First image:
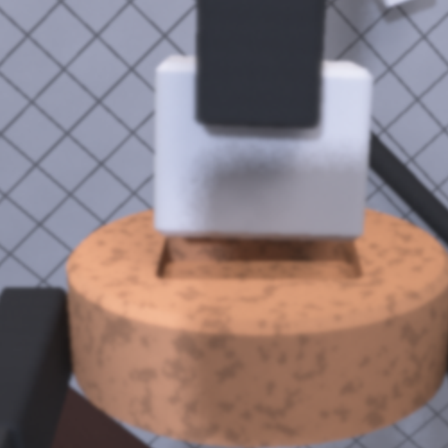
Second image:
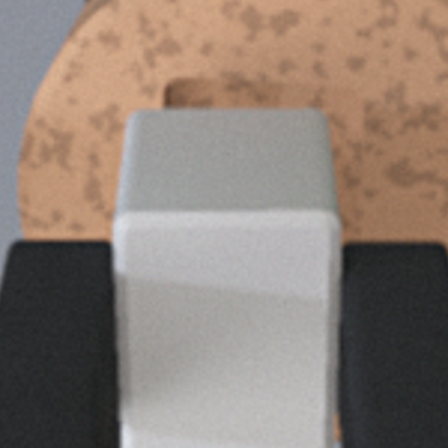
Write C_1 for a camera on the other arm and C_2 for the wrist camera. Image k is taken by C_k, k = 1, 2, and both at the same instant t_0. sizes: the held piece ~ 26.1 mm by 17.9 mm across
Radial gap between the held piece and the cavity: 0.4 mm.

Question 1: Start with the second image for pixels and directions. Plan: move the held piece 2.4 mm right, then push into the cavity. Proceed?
Not yet. Swing the held piece's back end 5.8 deg left, pivoting on its leading end. Then make that move, and guide it straight in.
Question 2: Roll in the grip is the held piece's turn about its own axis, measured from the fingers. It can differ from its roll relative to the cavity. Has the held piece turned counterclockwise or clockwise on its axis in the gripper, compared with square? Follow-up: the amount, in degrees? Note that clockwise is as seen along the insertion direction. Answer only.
Counterclockwise, 0.5 deg
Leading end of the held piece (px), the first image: (257, 224)
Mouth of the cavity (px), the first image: (259, 255)
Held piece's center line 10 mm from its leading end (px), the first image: (259, 148)
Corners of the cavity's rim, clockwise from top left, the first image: (166, 233), (352, 233), (365, 279), (153, 279)
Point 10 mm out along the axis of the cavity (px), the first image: (259, 184)
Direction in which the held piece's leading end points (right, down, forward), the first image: [-0.04, 0.97, 0.25]
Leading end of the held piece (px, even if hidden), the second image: (228, 233)
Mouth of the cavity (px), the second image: (258, 213)
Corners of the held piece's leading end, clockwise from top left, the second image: (137, 114), (318, 113), (312, 344), (145, 344)
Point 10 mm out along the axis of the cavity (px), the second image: (249, 262)
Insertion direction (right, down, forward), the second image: [0.11, -0.45, 0.89]
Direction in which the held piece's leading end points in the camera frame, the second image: [0.02, -0.48, 0.87]
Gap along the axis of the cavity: 5.2 mm
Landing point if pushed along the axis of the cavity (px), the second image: (233, 209)
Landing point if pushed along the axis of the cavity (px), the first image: (257, 261)
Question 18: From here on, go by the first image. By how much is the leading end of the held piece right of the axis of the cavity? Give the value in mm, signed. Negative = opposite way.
-0.3
